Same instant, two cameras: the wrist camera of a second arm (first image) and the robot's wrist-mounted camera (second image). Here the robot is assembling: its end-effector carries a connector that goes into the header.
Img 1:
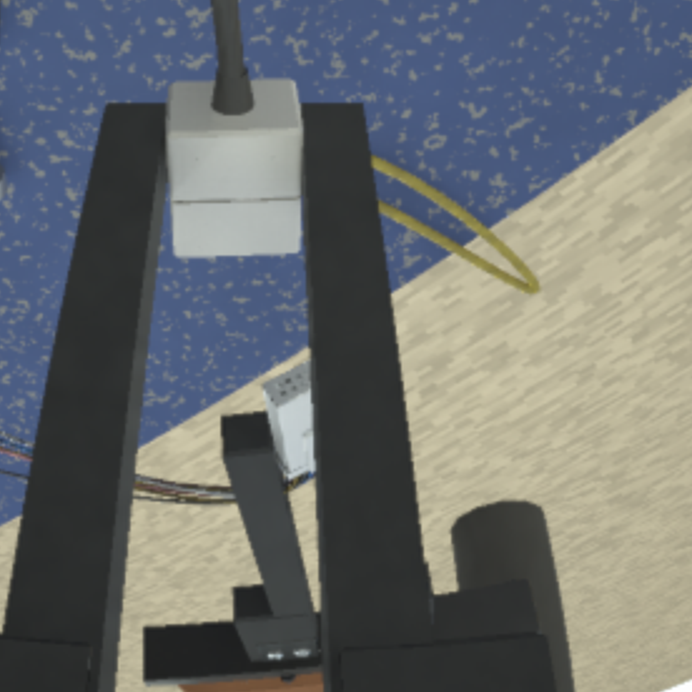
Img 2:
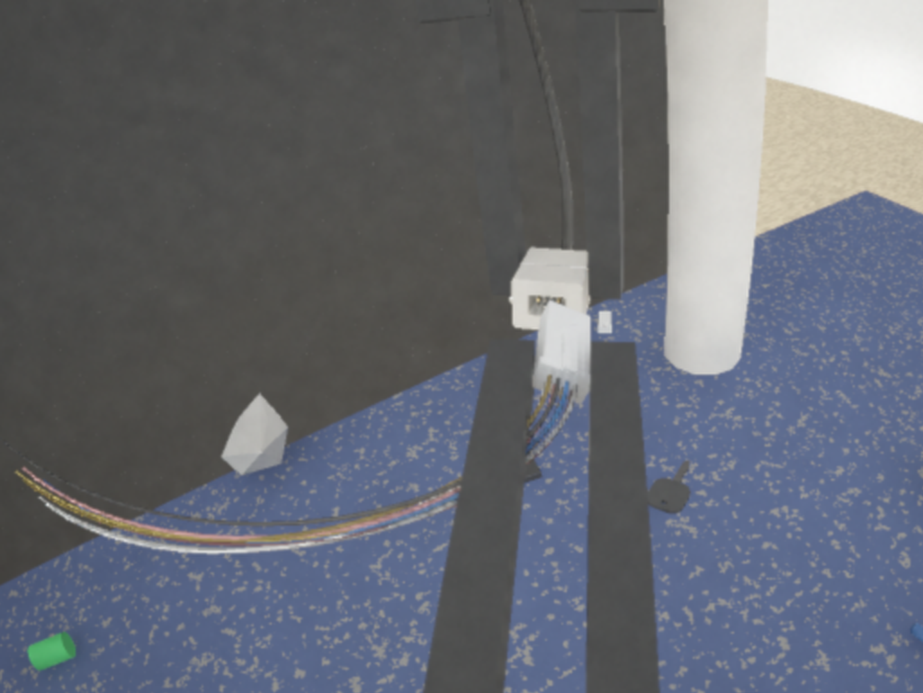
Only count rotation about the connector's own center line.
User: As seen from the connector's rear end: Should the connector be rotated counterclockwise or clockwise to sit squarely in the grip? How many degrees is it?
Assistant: 24 deg counterclockwise
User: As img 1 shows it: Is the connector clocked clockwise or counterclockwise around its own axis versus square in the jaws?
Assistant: Counterclockwise
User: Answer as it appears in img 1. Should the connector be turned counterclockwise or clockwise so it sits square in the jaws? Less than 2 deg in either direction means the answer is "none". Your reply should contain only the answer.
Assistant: Clockwise
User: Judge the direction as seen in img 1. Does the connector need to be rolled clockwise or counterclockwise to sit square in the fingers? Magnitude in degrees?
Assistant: 24 deg clockwise
